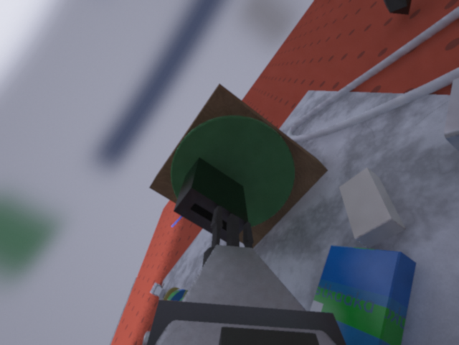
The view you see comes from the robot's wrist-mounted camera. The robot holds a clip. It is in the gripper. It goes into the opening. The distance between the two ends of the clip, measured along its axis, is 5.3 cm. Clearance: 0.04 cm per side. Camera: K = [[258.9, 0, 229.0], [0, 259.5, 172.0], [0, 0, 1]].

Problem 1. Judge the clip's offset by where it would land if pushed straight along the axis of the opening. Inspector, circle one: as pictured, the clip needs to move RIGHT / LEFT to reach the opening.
Left
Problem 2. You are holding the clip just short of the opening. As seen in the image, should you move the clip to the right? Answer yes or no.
No
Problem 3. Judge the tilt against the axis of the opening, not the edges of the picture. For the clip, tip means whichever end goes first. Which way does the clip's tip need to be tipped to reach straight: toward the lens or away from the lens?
Away from the lens, by 10°.
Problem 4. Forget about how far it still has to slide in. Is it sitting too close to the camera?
Yes
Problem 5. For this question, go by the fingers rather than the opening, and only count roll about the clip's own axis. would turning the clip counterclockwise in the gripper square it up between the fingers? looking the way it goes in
yes
